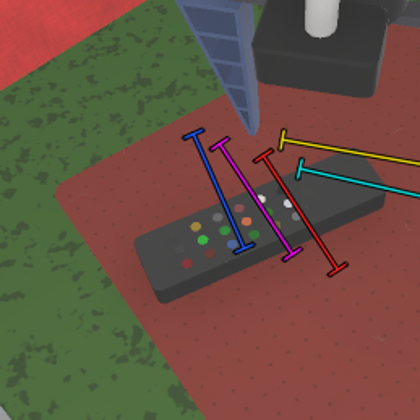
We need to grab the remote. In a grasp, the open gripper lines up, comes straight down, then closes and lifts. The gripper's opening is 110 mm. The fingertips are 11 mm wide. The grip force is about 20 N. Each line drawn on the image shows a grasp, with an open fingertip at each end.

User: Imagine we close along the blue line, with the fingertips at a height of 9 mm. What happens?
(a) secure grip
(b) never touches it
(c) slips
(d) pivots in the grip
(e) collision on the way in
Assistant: e
